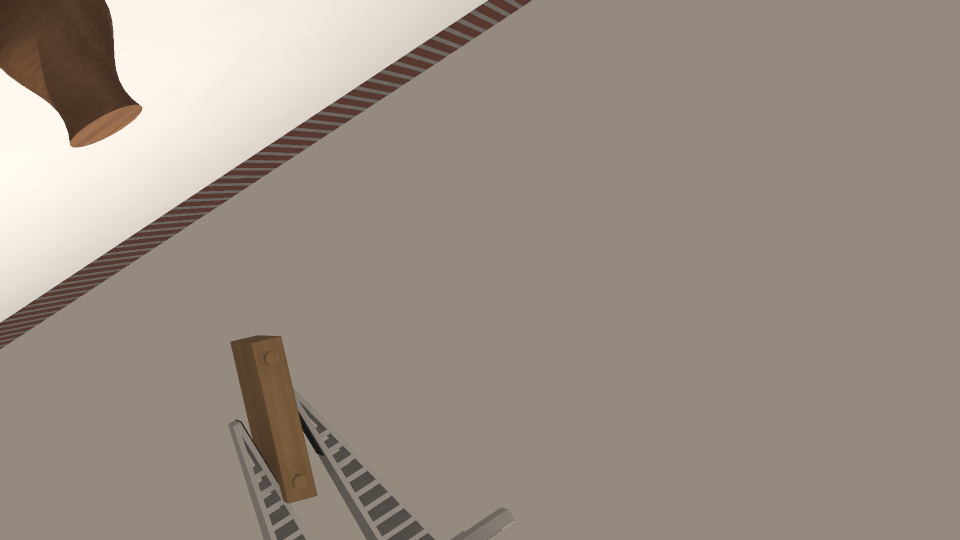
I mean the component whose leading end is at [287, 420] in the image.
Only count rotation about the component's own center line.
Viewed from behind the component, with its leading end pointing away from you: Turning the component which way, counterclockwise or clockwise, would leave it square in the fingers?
clockwise
